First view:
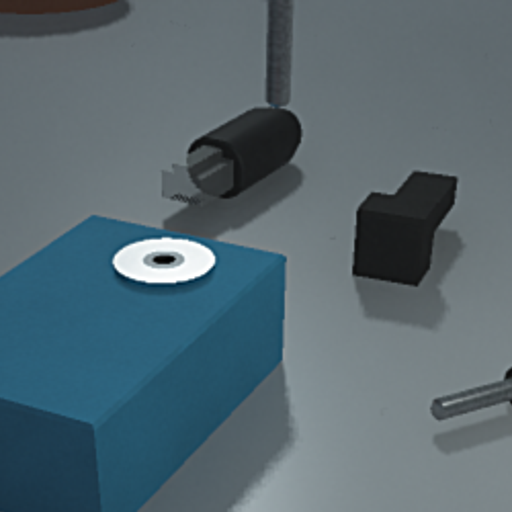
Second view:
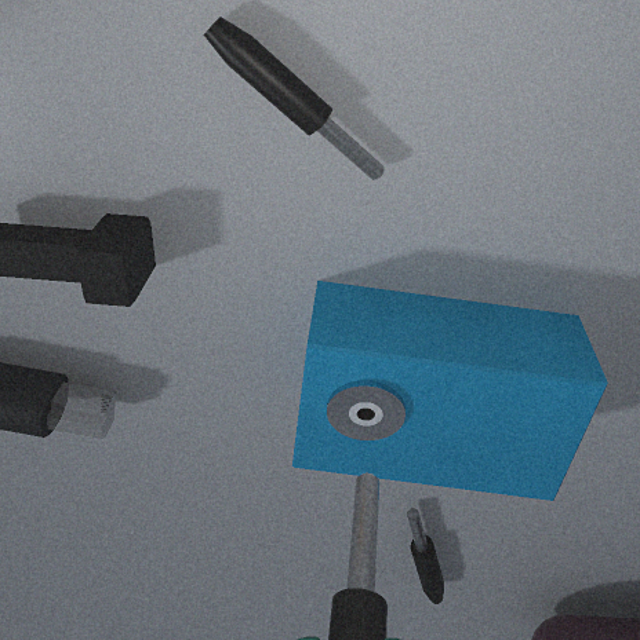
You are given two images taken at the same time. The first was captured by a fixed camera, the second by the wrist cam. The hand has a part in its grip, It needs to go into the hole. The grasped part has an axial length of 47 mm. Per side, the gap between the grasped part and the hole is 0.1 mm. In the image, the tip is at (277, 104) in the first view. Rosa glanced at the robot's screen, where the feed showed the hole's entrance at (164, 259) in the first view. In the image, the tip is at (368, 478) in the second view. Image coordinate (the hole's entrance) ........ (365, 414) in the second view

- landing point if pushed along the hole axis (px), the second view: (371, 346)

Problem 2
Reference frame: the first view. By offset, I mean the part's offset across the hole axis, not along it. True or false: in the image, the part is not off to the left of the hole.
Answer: True
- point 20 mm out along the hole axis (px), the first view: (159, 146)

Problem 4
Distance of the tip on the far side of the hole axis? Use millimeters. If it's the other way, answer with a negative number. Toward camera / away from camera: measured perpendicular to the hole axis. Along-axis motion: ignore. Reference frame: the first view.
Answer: -8.2

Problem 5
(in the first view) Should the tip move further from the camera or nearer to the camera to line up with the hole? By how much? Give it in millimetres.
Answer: further, 8.2 mm
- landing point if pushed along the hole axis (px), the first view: (272, 279)
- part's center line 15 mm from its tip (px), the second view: (361, 579)

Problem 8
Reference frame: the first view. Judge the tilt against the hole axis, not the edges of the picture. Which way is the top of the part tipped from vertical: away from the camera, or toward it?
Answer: away

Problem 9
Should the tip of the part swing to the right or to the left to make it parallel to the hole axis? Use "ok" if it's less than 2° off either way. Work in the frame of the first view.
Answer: ok
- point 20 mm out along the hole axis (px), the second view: (362, 501)
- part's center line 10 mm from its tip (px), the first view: (279, 35)
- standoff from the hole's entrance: 29.2 mm
